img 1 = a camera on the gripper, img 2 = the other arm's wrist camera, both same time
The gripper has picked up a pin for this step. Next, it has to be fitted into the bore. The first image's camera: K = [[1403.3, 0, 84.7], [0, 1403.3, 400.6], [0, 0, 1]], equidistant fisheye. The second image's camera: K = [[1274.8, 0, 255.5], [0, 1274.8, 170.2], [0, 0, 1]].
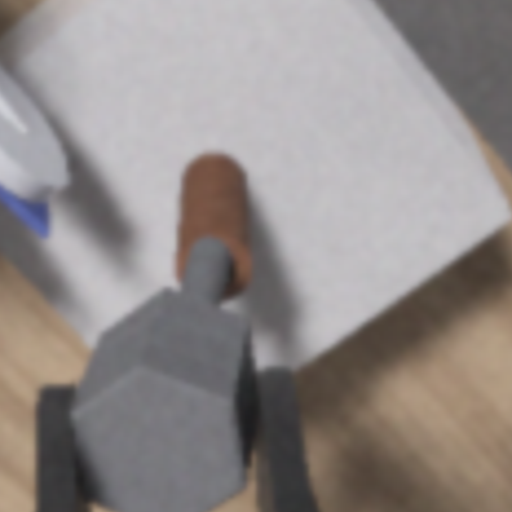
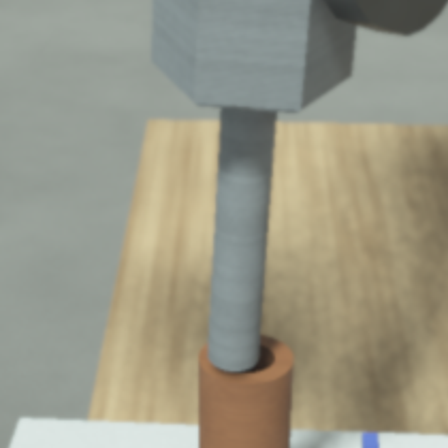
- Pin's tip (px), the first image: (210, 256)
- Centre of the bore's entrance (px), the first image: (213, 269)
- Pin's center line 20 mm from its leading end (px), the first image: (191, 324)
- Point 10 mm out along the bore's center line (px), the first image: (212, 305)
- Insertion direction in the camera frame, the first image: [0.09, -0.49, 0.87]
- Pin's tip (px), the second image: (233, 355)
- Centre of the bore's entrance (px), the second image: (246, 357)
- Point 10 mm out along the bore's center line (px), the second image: (248, 267)
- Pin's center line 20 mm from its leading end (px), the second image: (244, 173)
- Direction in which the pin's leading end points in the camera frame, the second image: [-0.06, 0.87, 0.48]
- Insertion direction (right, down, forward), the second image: [-0.02, 0.92, 0.40]
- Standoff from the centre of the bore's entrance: 1 mm
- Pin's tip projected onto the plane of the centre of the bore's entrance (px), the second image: (232, 367)
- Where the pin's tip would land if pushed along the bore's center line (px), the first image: (210, 251)
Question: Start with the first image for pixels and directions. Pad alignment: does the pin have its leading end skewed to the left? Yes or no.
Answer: No
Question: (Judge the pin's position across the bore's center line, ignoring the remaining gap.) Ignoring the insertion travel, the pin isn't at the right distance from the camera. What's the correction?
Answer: Move it farther from the camera.
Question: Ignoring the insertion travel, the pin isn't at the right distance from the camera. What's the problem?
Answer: It's too close to the camera.
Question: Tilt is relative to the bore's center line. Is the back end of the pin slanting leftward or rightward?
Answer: It slants leftward.
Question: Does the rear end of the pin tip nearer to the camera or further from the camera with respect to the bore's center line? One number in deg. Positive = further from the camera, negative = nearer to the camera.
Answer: -2
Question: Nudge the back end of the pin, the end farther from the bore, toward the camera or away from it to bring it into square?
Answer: Away from it
